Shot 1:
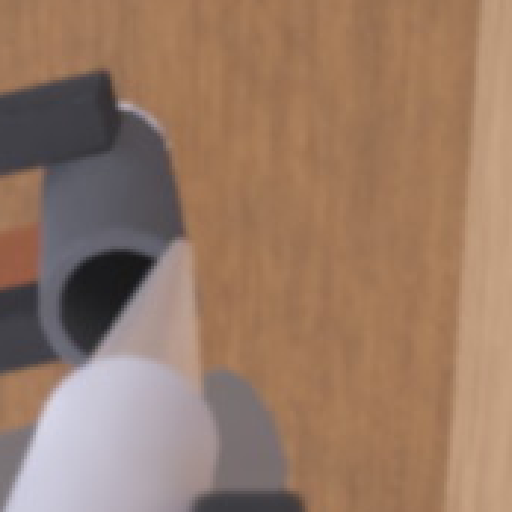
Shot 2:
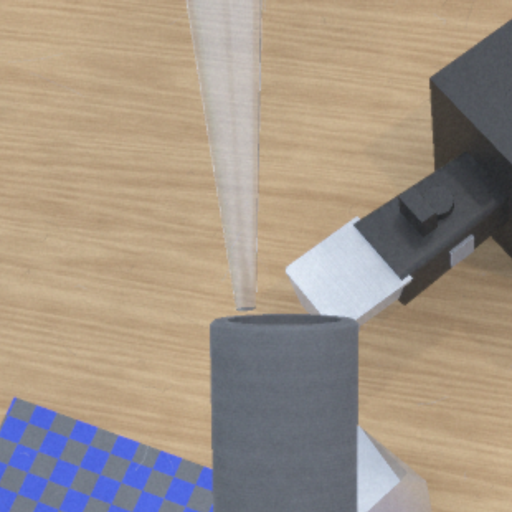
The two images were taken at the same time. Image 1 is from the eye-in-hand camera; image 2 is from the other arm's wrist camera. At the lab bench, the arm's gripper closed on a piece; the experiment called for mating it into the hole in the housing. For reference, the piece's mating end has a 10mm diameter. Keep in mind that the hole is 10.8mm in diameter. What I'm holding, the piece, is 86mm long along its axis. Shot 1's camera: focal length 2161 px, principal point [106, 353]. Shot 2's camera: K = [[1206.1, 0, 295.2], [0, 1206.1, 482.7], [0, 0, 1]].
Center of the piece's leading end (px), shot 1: [181, 249]
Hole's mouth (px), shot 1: [120, 307]
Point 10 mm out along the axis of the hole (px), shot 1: [123, 345]
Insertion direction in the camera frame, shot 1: [-0.02, -0.33, 0.94]
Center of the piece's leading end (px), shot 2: [245, 309]
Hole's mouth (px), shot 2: [284, 319]
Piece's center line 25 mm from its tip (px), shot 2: [227, 40]
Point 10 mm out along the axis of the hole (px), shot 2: [283, 210]
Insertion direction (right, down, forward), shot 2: [0.00, 0.98, 0.22]
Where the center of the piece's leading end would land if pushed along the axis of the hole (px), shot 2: [246, 314]
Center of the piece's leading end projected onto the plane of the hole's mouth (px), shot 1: [180, 248]

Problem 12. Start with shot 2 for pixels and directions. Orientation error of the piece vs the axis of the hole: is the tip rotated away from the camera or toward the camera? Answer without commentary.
Away

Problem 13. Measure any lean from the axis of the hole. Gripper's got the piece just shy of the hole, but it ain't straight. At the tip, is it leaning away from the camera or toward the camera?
Away

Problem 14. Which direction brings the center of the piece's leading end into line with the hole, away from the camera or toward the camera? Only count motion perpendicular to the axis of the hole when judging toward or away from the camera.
Toward

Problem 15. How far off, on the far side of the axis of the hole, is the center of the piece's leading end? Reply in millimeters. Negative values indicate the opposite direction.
6.5

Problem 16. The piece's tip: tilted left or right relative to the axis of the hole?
Right

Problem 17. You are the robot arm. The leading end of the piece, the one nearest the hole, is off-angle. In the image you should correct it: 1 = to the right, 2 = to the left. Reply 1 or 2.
2

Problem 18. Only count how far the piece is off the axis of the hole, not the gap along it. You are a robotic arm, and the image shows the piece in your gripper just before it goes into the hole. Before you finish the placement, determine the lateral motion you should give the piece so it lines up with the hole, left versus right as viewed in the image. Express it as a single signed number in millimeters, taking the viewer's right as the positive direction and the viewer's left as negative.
+3.7 mm

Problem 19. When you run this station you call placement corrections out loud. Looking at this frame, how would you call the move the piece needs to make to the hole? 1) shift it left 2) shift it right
2
